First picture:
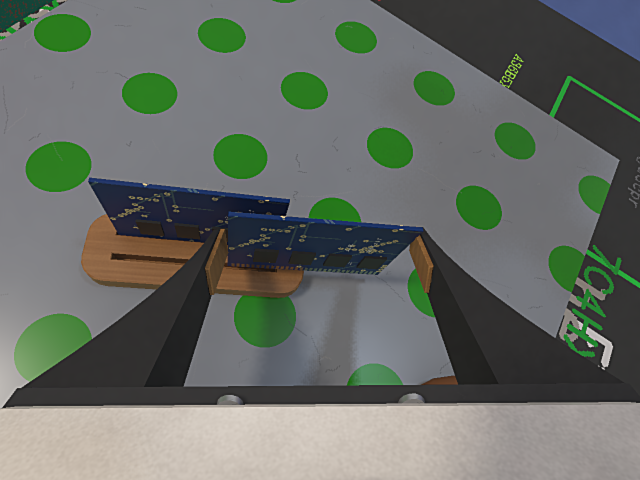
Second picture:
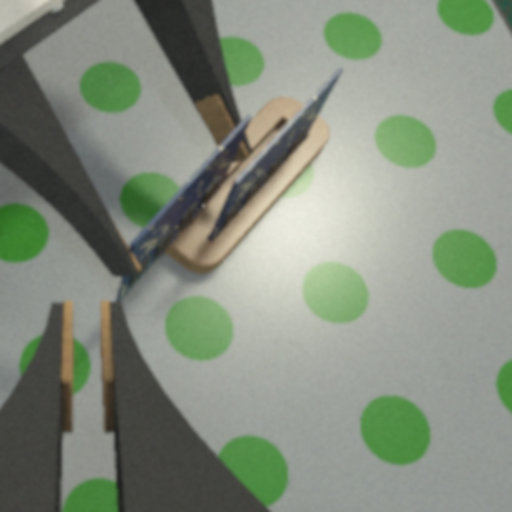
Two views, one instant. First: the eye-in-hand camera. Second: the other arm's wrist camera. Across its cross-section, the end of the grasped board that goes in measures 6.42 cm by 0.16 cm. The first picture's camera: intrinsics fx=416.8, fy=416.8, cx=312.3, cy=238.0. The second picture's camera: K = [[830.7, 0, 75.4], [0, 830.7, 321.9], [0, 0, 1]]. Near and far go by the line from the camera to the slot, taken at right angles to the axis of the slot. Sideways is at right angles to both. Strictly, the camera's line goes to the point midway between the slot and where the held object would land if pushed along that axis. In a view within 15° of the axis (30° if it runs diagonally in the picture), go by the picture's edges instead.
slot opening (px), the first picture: (196, 262)
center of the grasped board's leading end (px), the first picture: (304, 268)
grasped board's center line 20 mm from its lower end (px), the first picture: (313, 252)
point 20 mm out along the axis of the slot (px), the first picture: (193, 244)
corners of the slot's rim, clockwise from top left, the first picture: (112, 252), (275, 266), (275, 271), (111, 259)
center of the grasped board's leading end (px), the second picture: (170, 243)
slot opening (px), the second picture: (238, 169)
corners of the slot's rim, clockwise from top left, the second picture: (282, 116), (287, 120), (190, 224), (185, 220)
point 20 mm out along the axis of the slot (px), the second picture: (250, 140)
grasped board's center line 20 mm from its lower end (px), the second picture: (179, 217)
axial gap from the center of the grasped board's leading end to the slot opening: 1.3 mm
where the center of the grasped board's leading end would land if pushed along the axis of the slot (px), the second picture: (169, 244)
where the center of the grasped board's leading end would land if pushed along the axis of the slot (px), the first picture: (304, 269)
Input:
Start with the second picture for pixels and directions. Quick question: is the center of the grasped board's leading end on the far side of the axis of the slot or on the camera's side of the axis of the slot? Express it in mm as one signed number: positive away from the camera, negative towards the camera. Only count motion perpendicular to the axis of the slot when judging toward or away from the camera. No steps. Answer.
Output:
-42.5
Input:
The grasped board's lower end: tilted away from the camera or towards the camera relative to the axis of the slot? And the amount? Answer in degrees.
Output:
0.1 degrees towards
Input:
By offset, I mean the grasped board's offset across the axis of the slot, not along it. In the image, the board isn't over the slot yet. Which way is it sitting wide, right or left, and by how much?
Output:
Left, 13.5 mm
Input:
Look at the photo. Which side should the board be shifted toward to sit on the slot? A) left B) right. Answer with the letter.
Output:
B
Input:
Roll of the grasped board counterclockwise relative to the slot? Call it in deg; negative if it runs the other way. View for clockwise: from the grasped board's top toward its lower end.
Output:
1.2
